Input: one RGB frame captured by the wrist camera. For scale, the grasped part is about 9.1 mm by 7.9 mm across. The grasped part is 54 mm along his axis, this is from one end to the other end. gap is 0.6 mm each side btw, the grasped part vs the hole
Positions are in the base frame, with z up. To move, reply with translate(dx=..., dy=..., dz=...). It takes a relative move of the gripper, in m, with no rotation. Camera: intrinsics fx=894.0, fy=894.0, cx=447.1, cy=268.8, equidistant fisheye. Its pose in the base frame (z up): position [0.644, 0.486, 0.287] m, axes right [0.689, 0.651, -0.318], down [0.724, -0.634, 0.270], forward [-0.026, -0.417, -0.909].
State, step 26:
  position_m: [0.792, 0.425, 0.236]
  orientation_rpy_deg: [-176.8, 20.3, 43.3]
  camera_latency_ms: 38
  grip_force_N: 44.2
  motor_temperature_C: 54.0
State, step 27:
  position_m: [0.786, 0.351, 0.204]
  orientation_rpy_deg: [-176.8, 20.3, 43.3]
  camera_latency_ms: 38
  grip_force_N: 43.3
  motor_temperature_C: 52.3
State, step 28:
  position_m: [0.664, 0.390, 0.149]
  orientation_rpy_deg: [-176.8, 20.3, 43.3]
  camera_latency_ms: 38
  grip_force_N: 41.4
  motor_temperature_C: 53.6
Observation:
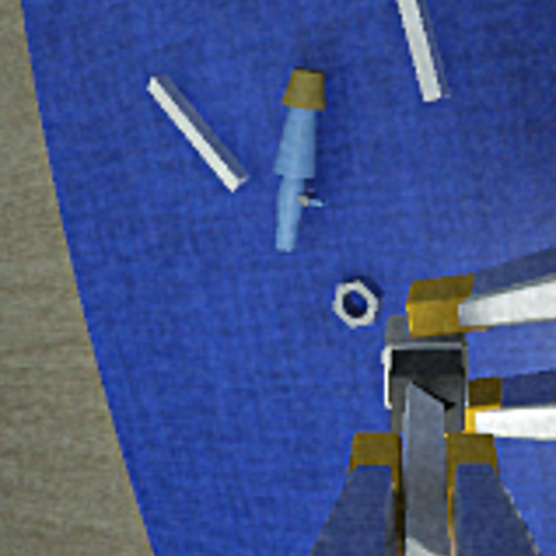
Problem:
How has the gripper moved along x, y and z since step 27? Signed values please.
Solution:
[-0.122, 0.039, -0.055]
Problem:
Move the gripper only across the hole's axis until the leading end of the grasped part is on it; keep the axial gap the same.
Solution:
translate(dx=0.003, dy=-0.001, dz=-0.001)
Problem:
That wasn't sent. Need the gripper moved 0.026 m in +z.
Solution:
translate(dx=0.000, dy=0.000, dz=0.026)
